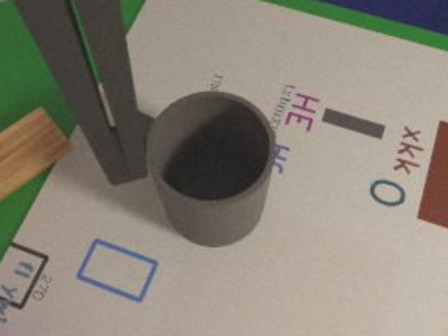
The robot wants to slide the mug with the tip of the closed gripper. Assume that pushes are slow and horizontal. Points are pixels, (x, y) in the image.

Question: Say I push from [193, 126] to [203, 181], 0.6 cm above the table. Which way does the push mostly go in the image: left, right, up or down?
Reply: down

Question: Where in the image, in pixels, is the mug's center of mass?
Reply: [204, 175]

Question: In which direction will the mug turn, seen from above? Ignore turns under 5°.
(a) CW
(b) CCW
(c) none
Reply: c
